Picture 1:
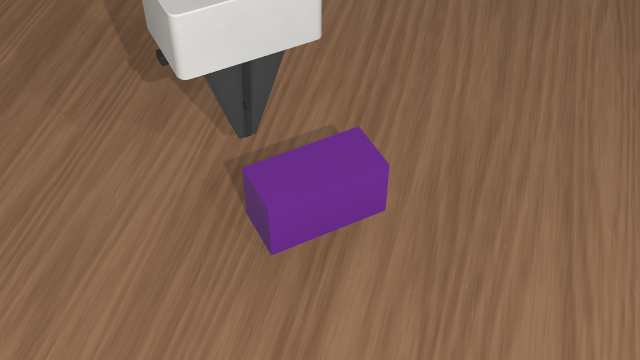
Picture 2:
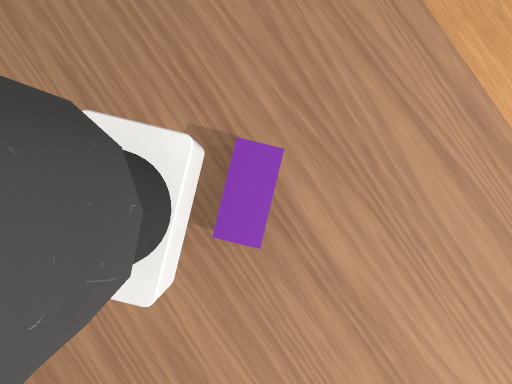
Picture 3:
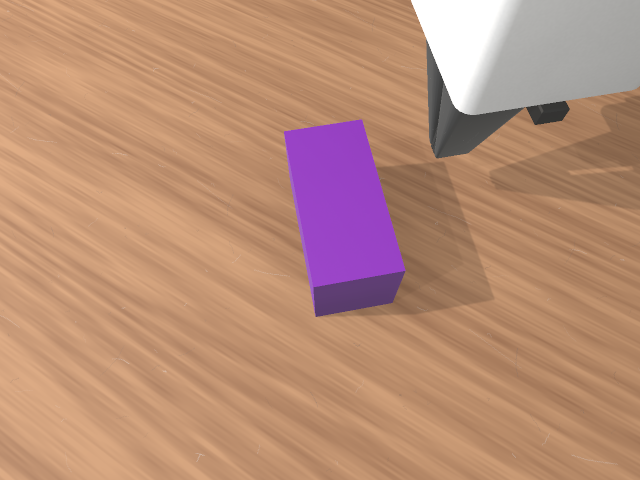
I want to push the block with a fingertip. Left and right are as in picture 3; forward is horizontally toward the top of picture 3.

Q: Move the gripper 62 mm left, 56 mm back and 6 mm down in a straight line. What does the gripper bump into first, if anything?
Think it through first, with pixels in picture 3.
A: Path of the gripper's tip: (448, 147) to (318, 262)
Height above the table: 31 mm to 25 mm
After 34 mm, a finger hits the block at (382, 193).
Answer: The block
